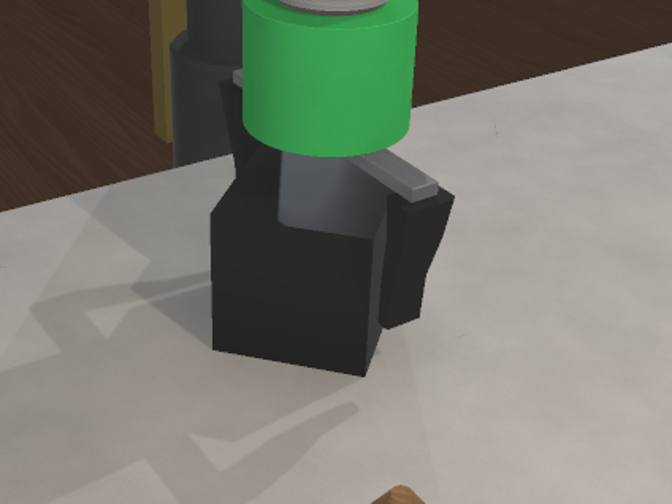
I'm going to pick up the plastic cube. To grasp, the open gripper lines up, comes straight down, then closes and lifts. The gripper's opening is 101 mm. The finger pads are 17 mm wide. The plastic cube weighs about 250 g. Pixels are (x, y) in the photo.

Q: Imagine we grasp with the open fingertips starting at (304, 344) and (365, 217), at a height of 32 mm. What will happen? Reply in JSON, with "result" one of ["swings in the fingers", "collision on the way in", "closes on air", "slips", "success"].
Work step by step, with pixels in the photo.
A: Way in: clear.
The fingers overlap it by 33 mm from their tips.
Width at the pads: 65 mm
Once gripped, the pads press on it head-on.
Weight: about 250 g
Center of mass: (310, 256), 14 mm horizontally from the middle of where it's gripped
The pads can hold that.
Answer: {"result": "success"}
